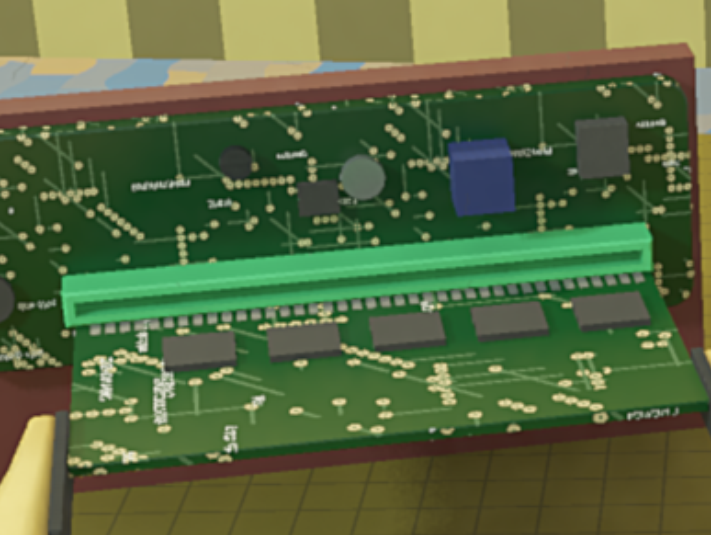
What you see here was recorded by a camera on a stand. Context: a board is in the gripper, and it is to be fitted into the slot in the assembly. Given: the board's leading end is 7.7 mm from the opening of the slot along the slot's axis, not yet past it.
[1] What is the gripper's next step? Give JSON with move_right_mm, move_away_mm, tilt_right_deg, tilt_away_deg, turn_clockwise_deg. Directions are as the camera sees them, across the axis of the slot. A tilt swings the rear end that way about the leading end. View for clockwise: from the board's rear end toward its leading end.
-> {"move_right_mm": -0.1, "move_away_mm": 0.0, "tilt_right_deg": 0, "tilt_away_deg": 0, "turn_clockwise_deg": 0}
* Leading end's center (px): x=367, y=302
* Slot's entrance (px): x=363, y=283
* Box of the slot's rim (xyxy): [82, 250, 635, 316]
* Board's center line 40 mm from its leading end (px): x=390, y=417
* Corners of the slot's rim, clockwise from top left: x=82, y=302, x=634, y=250, x=635, y=264, x=84, y=316
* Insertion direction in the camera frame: [-0.18, -0.40, 0.90]
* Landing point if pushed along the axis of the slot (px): x=363, y=283
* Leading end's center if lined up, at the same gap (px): x=366, y=302
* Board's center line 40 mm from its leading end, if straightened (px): x=389, y=418
